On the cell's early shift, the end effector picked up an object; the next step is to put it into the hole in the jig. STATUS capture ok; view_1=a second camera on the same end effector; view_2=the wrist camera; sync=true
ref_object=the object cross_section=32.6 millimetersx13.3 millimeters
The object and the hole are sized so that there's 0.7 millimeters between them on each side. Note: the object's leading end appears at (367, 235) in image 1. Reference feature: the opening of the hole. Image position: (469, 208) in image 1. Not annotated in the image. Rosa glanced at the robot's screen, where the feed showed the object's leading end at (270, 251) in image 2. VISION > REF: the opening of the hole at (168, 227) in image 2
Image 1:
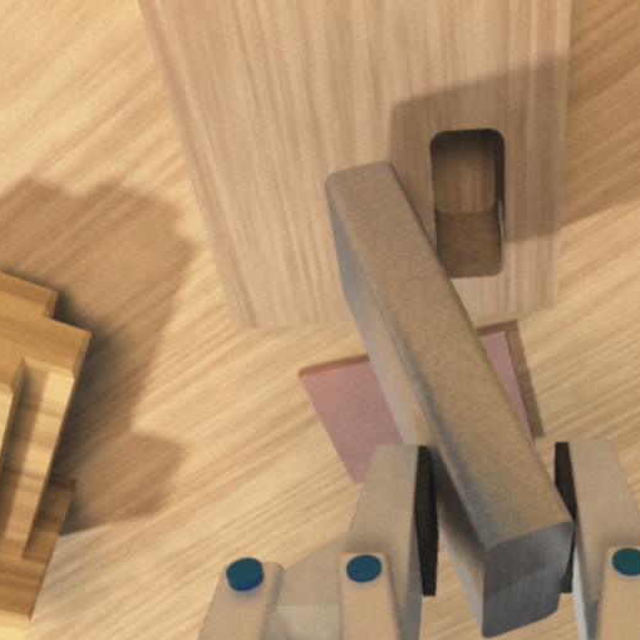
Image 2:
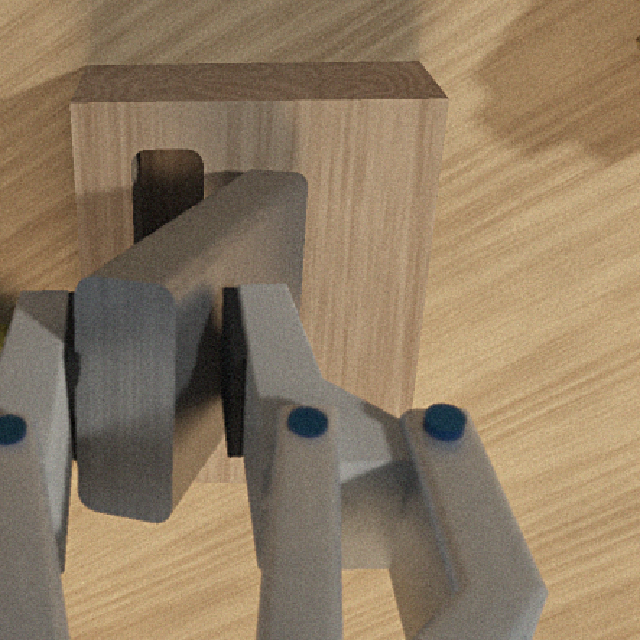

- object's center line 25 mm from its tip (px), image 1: (407, 324)
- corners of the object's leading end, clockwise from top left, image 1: (322, 174), (393, 157), (404, 286), (344, 302)
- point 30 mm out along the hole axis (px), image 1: (480, 295)
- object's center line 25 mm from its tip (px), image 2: (238, 285)
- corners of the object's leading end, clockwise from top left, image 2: (241, 168), (308, 172), (299, 332), (235, 324)
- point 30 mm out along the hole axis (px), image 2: (162, 292)
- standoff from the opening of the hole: 9.5 mm
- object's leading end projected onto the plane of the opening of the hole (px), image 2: (268, 232)
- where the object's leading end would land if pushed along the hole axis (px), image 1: (368, 209)
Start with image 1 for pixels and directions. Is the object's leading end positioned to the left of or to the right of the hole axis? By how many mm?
20.7 mm left
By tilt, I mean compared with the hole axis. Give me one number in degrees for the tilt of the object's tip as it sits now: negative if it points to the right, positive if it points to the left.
+17°
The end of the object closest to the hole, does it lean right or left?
It leans left.
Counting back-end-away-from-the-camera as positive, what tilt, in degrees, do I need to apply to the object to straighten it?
-10 degrees
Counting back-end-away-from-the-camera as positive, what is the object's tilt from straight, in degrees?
10 degrees
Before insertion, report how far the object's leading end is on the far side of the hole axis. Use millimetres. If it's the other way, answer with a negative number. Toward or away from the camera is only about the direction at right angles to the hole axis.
-0.4
